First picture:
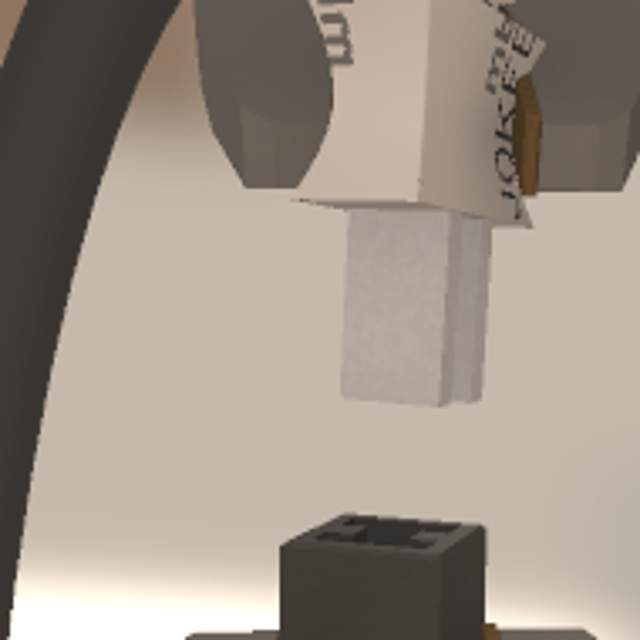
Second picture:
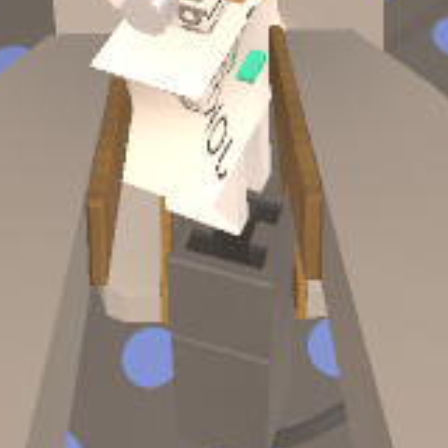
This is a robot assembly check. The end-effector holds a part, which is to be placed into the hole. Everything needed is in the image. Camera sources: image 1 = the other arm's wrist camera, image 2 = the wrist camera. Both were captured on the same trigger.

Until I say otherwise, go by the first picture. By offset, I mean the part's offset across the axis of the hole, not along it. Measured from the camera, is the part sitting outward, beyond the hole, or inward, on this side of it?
Outward
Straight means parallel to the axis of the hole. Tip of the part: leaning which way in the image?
Left
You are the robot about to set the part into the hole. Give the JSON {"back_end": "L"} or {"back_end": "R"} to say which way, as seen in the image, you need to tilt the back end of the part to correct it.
{"back_end": "L"}
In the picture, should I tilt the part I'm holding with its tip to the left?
No
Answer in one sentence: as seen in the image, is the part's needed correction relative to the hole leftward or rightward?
Its needed correction is leftward.
